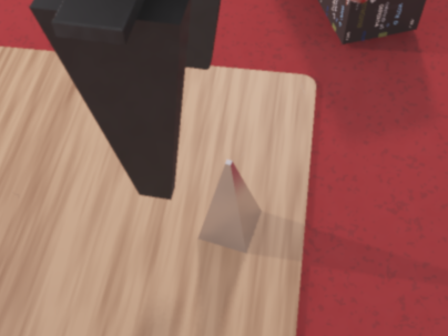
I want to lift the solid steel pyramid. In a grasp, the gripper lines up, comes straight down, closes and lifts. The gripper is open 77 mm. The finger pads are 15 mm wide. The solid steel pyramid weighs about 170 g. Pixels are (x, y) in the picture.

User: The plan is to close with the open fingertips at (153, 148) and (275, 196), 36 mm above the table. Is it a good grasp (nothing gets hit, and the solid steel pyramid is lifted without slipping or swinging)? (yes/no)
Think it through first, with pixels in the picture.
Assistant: Way in: clear.
The fingers overlap it by 28 mm from their tips.
Width at the pads: 15 mm
Once gripped, the pads press on it about 15° from head-on.
Weight: about 170 g
Center of mass: (229, 209), 4 mm horizontally from the middle of where it's gripped
The pads can hold that.
Answer: yes
